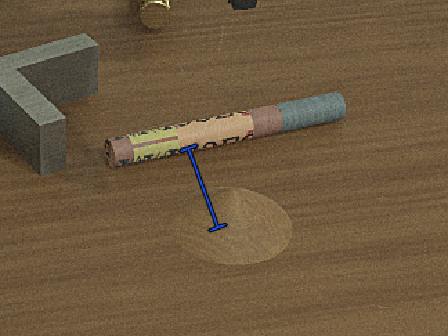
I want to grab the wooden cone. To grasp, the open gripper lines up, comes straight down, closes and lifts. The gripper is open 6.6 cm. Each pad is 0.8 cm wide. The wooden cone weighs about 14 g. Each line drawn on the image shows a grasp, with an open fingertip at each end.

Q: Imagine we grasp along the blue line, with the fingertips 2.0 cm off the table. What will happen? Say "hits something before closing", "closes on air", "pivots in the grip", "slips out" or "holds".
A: closes on air
